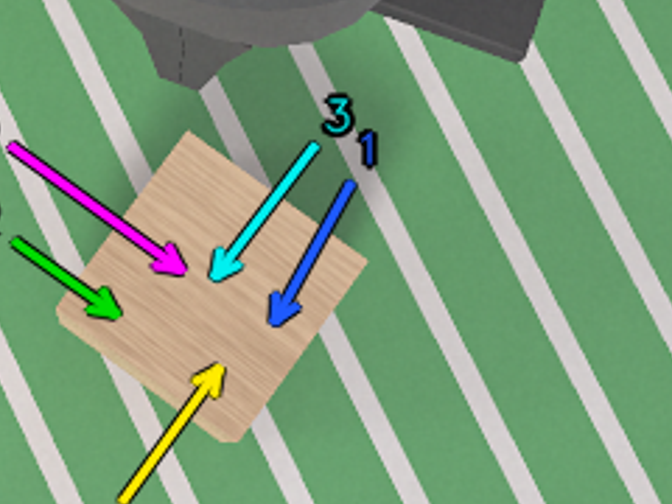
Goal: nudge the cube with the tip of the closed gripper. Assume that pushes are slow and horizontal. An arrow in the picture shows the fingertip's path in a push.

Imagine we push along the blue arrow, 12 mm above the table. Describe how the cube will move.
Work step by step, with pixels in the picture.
The push goes from (350, 184) to (275, 320).
In the picture, it goes mostly down.
The center of mass is at (205, 294). Projected to the push's height, it's at (201, 299).
The push's line passes right of the center of mass.
Pushing down, right of the center of mass, turns it clockwise.
Answer: It slides, and turns clockwise by about 35° (seen from above).
